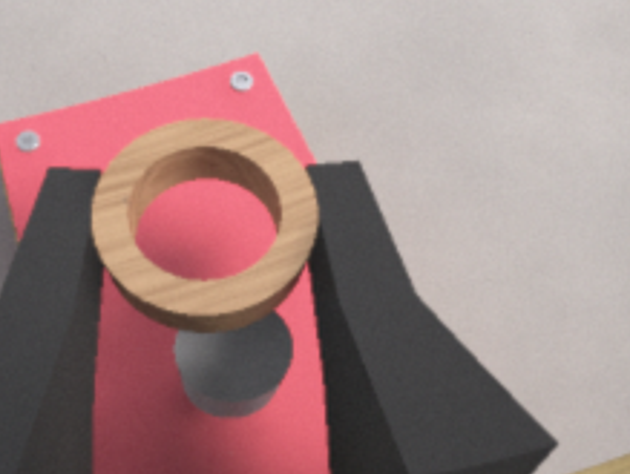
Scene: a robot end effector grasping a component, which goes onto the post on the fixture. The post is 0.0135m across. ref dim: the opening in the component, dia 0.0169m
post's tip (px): x=234, y=348
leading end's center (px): x=205, y=239
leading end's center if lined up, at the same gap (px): x=234, y=345
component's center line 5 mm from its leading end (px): x=205, y=224
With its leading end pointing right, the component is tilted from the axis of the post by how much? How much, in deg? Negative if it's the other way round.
0
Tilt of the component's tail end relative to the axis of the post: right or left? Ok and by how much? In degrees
0°
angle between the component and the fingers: 71°
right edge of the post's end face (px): x=293, y=347
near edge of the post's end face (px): x=233, y=401
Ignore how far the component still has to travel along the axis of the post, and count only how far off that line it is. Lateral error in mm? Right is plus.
-3.5 mm
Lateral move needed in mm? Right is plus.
3.5 mm
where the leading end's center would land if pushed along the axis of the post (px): x=206, y=243
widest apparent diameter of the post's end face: 119 px
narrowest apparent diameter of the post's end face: 105 px
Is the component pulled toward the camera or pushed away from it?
pushed
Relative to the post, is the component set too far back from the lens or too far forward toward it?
Too far back from the lens, 13.8 mm.
